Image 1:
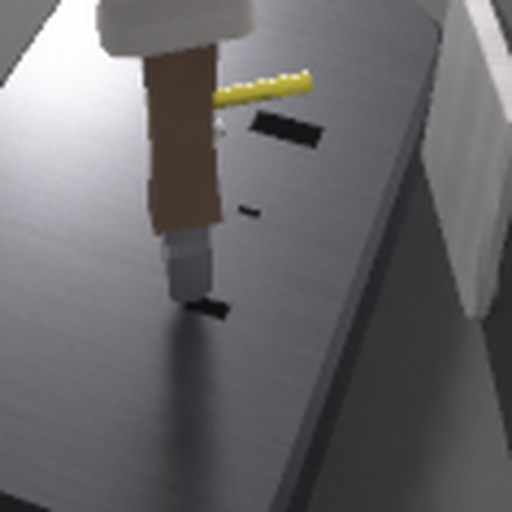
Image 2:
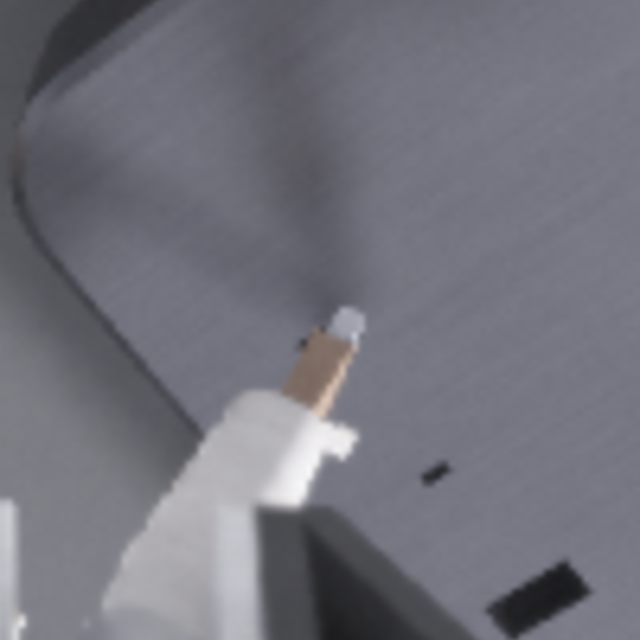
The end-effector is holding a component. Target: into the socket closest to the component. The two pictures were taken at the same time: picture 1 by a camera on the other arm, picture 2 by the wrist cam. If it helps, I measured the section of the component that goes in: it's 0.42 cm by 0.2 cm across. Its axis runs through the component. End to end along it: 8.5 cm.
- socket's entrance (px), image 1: (206, 306)
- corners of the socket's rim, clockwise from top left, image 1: (188, 291), (232, 305), (224, 321), (180, 307)
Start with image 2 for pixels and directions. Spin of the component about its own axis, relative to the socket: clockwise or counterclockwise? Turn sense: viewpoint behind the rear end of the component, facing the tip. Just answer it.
counterclockwise
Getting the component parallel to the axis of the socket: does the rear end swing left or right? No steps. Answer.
right
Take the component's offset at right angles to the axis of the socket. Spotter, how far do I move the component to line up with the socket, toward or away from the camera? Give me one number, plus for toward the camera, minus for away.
-1.0 mm
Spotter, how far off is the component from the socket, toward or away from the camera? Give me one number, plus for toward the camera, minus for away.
+1.0 mm
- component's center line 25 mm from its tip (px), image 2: (295, 413)
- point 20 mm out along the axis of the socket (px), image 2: (328, 463)
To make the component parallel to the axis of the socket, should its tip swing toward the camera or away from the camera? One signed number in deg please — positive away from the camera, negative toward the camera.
-12
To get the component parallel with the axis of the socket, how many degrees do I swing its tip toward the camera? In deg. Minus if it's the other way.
12
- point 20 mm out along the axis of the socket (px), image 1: (221, 154)
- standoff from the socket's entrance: 0.4 mm
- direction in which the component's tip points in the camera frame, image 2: [0.24, -0.29, 0.93]
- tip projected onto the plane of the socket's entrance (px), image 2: (347, 327)
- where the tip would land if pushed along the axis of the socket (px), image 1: (189, 301)
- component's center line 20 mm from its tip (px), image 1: (184, 185)
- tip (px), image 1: (189, 298)
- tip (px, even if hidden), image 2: (347, 329)
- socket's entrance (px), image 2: (328, 340)
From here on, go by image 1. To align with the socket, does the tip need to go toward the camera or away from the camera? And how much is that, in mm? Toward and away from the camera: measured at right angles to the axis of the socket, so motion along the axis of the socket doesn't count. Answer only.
0.4 mm toward
